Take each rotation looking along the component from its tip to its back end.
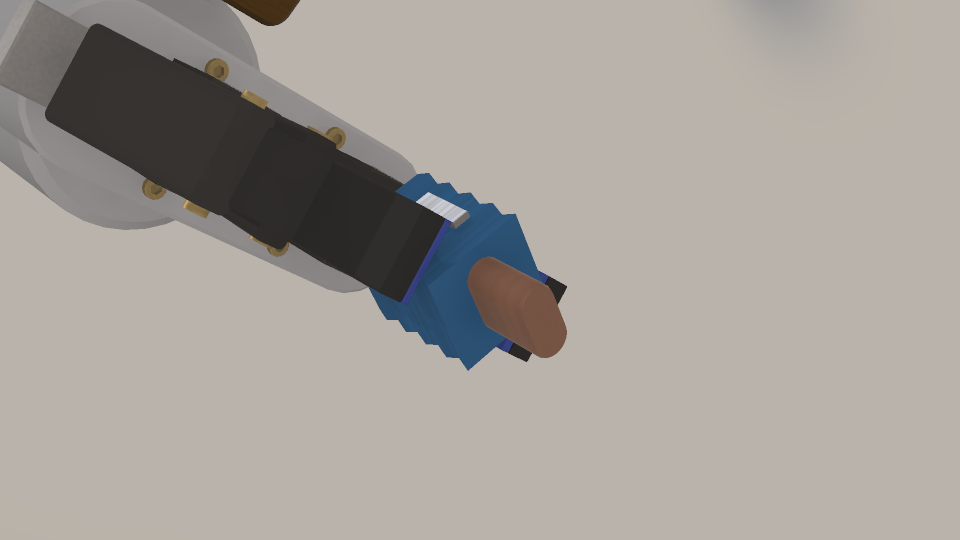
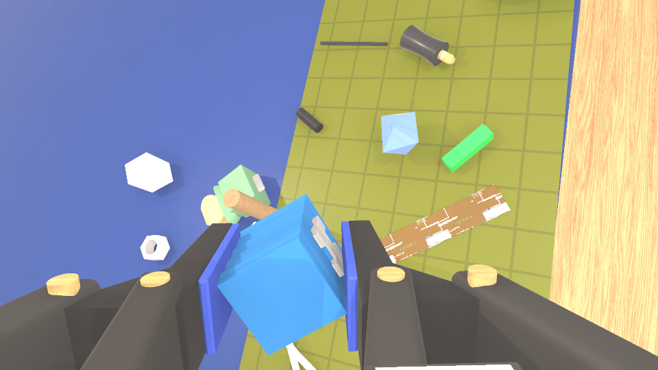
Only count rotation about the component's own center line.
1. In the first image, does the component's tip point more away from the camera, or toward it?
Toward

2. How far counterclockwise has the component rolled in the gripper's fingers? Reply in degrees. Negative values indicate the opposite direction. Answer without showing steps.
-30
